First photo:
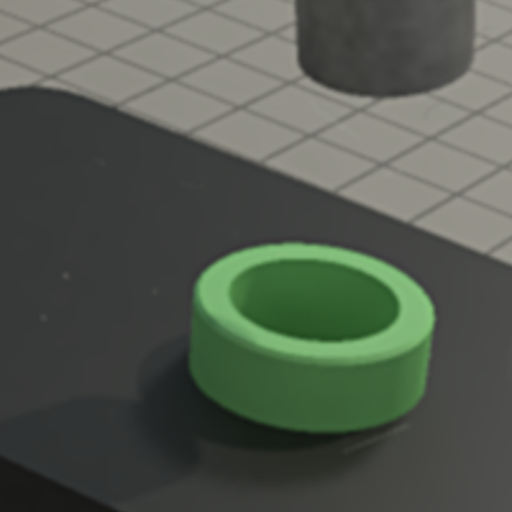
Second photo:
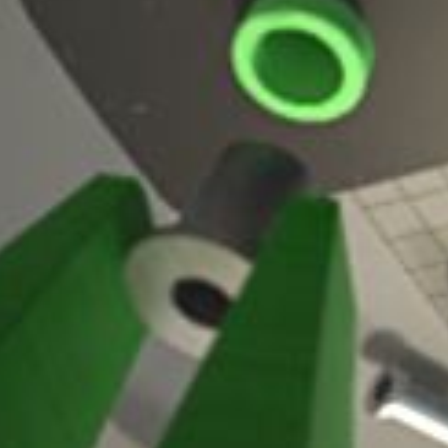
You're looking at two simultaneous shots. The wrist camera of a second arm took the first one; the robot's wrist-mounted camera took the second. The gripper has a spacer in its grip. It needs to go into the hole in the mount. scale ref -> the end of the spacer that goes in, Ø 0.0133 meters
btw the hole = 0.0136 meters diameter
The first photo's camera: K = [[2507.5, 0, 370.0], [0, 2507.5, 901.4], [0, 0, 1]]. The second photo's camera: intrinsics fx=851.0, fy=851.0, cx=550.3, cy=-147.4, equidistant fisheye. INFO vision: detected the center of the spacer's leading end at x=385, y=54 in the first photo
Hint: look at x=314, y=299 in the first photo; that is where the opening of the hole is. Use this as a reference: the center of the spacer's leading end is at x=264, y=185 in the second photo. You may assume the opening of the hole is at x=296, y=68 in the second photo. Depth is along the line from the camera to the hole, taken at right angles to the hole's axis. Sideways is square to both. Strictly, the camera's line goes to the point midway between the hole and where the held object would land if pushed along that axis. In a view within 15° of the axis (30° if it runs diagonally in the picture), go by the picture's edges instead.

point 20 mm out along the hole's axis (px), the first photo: x=340, y=52
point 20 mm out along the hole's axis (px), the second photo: x=254, y=164
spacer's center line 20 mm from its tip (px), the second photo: x=210, y=290
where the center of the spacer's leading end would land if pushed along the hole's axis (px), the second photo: x=301, y=92
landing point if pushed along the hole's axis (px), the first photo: x=358, y=288

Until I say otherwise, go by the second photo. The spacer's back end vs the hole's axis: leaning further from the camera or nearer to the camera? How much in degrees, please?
nearer, 8 deg

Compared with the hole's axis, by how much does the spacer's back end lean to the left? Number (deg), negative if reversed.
3

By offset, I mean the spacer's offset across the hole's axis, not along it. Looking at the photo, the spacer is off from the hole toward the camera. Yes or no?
No

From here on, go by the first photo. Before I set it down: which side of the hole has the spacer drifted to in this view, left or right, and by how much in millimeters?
Right, 3 millimeters
